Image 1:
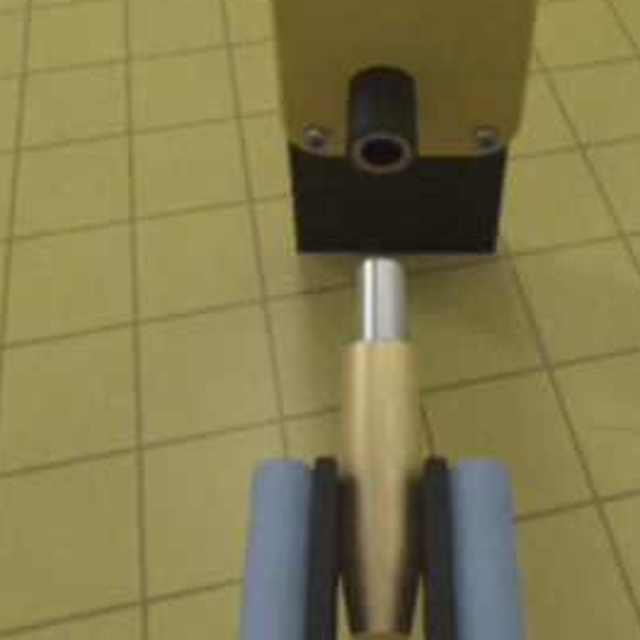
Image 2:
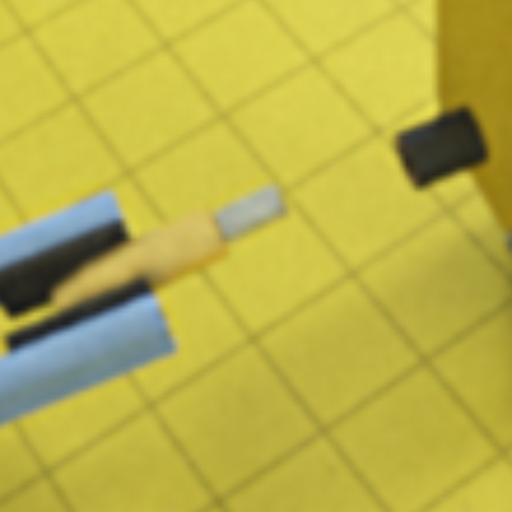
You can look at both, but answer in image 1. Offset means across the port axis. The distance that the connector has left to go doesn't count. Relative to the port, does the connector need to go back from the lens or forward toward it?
Back from the lens, 3 mm.
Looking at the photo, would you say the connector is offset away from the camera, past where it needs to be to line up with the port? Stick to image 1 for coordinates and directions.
No
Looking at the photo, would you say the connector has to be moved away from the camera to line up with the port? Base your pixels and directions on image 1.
Yes
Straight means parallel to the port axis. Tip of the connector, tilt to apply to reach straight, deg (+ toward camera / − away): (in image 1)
-8°
